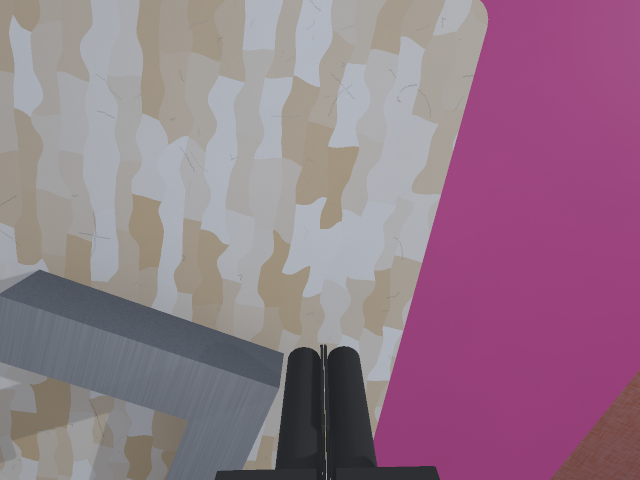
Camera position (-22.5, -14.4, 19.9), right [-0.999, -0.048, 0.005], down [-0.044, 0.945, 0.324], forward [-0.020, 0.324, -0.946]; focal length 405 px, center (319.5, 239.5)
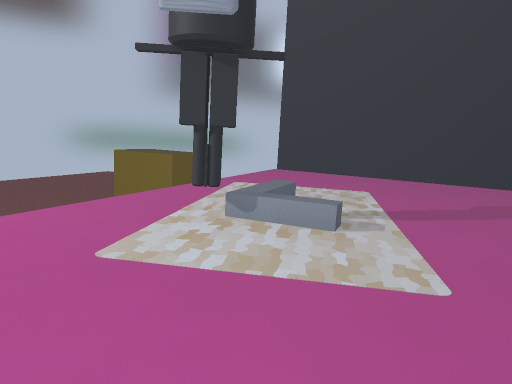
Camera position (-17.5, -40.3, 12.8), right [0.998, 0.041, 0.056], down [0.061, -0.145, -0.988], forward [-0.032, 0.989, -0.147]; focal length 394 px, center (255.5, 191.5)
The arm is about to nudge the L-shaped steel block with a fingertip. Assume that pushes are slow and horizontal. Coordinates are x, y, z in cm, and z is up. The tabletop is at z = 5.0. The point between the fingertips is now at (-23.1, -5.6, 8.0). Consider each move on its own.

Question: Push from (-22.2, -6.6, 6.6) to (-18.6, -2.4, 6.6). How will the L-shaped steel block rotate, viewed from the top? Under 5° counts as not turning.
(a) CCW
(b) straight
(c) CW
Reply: b

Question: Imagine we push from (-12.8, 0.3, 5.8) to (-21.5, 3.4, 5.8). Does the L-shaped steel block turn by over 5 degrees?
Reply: Yes

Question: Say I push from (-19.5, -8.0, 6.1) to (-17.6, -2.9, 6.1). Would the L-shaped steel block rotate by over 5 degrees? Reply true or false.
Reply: false

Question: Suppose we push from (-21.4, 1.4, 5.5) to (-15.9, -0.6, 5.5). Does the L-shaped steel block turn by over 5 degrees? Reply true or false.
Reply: false

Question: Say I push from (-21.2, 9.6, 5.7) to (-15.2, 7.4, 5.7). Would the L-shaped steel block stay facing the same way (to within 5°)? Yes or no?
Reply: No

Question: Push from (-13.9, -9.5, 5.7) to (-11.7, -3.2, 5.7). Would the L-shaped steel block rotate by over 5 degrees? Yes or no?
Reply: Yes

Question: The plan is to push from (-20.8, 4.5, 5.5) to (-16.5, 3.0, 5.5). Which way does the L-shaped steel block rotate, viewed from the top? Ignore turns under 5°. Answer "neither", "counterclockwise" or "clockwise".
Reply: clockwise

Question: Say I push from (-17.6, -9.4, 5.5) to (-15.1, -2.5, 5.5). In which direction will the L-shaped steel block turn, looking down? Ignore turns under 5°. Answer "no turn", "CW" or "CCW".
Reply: CCW

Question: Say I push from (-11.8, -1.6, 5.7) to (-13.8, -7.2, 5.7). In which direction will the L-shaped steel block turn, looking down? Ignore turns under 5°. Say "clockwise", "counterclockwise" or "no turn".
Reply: clockwise

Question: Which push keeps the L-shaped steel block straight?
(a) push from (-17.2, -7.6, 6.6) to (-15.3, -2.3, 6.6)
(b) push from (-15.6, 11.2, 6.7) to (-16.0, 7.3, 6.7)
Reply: (b)
